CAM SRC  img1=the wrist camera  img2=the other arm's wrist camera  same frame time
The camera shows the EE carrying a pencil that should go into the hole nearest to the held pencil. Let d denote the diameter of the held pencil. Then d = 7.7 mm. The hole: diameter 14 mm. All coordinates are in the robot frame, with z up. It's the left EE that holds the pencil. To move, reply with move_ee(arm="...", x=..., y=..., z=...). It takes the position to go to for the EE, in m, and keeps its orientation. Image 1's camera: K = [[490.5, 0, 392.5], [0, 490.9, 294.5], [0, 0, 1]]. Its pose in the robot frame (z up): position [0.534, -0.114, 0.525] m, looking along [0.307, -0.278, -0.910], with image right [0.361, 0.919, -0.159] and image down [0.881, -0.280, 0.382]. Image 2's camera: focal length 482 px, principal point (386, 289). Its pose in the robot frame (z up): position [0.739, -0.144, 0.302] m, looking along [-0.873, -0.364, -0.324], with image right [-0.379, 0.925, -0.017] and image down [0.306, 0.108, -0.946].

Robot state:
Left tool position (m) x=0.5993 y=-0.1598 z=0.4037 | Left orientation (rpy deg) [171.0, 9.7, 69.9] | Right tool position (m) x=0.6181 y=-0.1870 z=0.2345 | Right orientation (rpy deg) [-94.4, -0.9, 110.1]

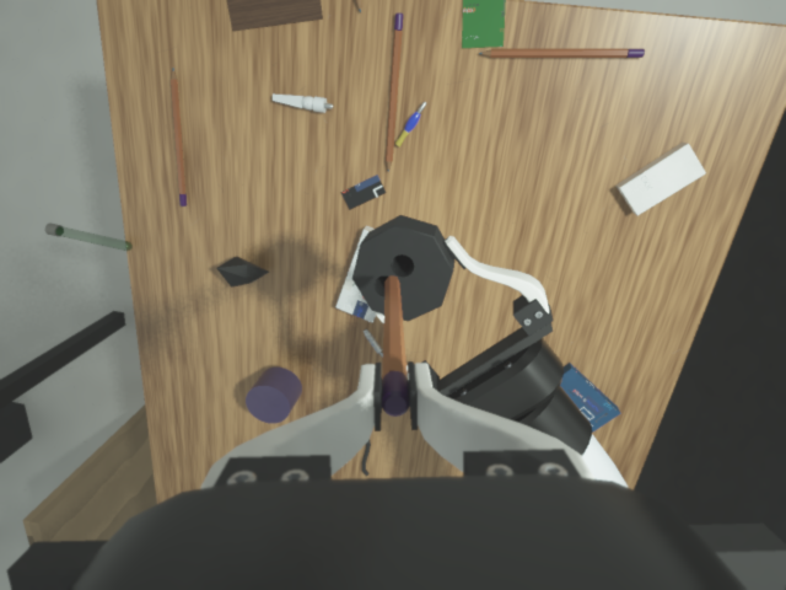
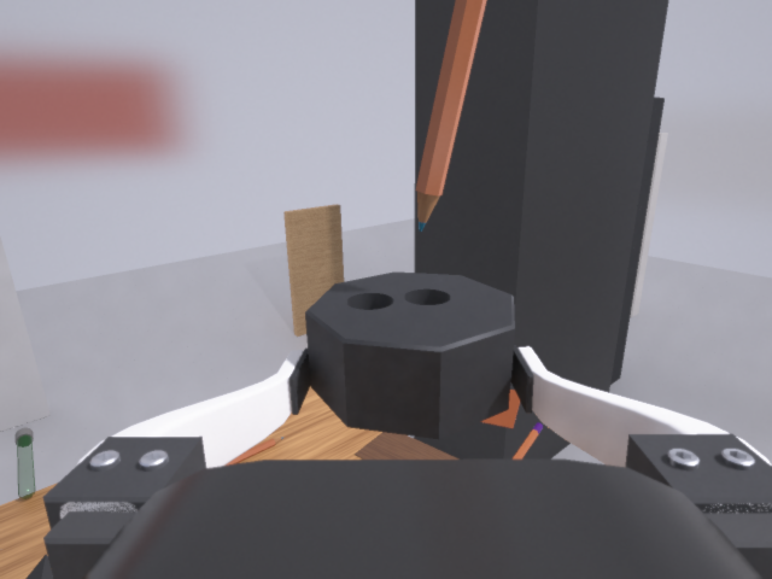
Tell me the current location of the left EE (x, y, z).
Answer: x=0.5993 y=-0.1598 z=0.4037
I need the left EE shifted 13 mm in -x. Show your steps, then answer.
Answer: Now at x=0.5993 y=-0.1598 z=0.4037
Move by x=-0.0130 y=0.0000 z=0.0000
x: 0.5993 - 0.0130 = 0.5863
y: -0.1598 + 0.0000 = -0.1598
z: 0.4037 + 0.0000 = 0.4037
Final answer: move_ee(arm="left", x=0.5863, y=-0.1598, z=0.4037)
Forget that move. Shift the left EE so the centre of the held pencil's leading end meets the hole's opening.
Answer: move_ee(arm="left", x=0.6004, y=-0.1571, z=0.3842)
